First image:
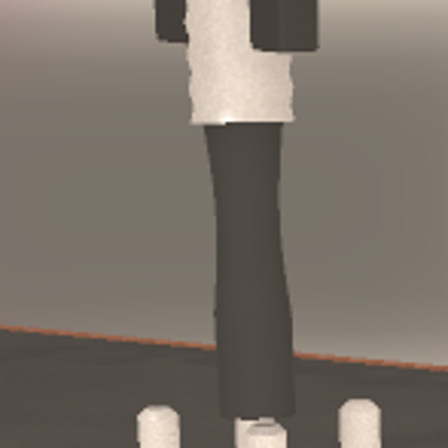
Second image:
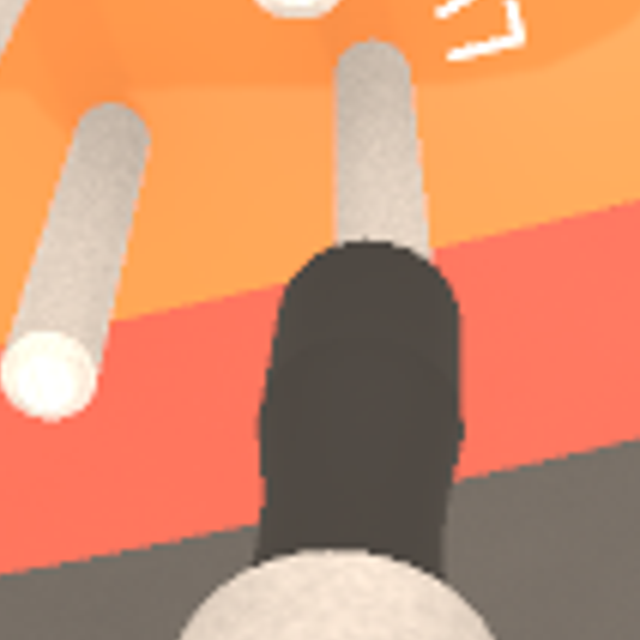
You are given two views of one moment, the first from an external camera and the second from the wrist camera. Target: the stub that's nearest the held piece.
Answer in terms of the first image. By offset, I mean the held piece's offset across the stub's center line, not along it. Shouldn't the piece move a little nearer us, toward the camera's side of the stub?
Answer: Yes
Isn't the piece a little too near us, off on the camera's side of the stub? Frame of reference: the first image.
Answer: No
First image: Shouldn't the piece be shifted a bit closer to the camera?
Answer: Yes
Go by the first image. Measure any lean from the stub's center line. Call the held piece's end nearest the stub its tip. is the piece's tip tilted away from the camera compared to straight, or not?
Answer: no
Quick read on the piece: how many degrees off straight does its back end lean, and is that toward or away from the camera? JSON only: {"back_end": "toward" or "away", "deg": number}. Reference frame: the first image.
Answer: {"back_end": "away", "deg": 3}
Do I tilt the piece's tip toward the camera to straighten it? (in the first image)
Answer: No.
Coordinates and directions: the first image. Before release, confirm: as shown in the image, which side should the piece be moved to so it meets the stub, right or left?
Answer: Right
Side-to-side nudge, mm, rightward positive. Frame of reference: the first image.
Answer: 1.1 mm
